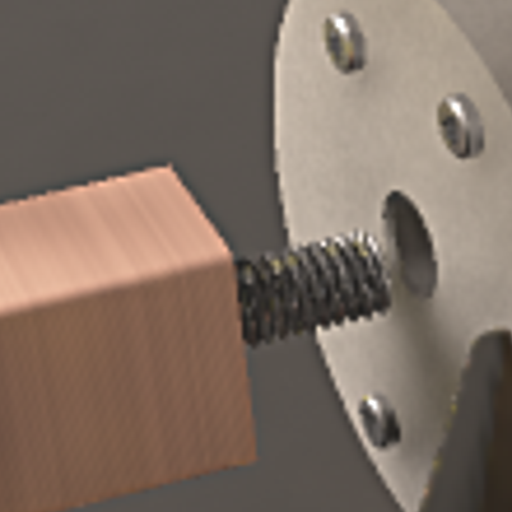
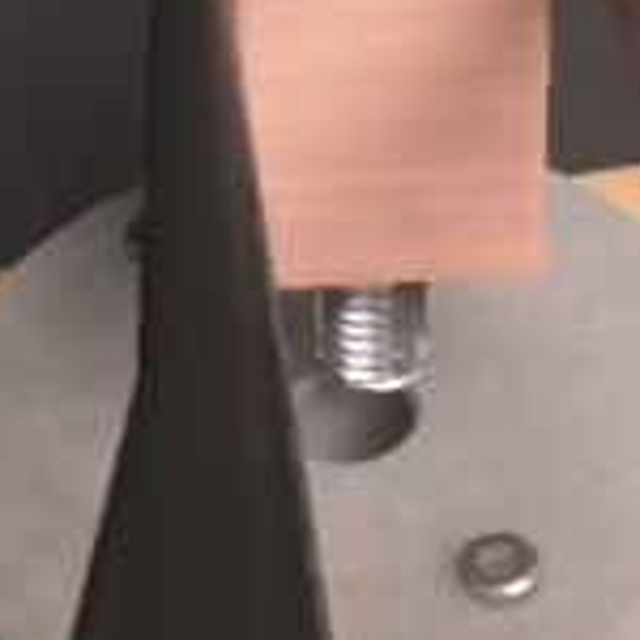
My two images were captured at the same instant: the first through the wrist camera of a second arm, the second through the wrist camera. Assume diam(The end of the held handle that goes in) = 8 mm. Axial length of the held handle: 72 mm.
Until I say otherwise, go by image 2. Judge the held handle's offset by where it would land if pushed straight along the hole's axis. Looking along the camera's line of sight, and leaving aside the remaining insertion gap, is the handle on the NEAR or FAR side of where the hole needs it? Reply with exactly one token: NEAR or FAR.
FAR

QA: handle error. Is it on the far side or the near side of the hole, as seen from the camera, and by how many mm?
Far side, 2.7 mm

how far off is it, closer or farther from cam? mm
farther, 2.7 mm

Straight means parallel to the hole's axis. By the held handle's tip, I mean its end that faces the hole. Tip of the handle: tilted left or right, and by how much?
Left by 8°

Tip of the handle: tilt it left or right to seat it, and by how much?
Right by 8°

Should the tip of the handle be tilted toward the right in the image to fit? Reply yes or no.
yes

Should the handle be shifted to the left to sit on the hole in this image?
Yes
